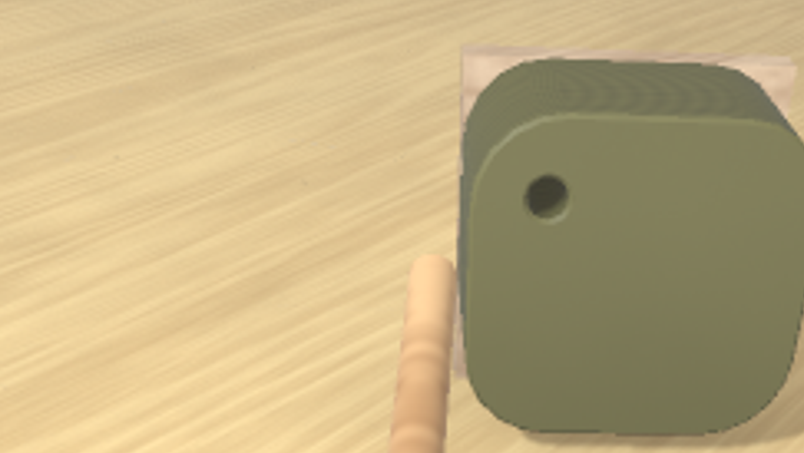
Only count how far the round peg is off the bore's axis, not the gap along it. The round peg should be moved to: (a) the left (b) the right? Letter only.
b
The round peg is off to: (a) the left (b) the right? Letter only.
a
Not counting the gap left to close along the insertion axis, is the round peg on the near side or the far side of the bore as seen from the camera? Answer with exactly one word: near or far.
near
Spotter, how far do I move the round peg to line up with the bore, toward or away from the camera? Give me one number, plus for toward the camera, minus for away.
-10.3 mm
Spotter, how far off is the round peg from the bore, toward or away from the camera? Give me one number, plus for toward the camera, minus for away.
+10.3 mm
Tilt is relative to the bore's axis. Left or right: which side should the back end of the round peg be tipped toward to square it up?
Right
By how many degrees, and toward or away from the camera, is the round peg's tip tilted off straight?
7 degrees, toward the camera.
